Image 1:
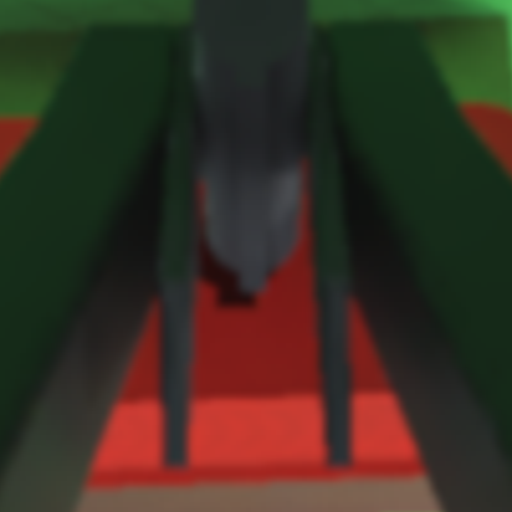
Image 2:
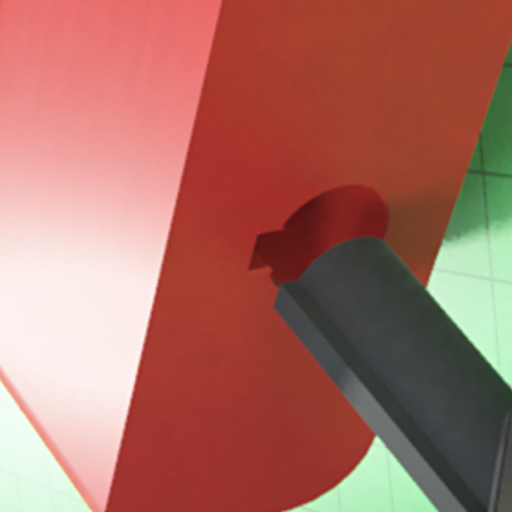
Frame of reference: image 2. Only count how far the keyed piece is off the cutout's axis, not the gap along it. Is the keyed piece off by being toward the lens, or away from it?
Away from the lens, 1.2 mm.
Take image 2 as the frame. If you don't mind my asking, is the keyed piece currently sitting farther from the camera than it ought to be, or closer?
farther
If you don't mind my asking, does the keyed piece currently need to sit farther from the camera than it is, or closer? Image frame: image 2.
closer
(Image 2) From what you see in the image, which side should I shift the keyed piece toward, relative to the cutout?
The right
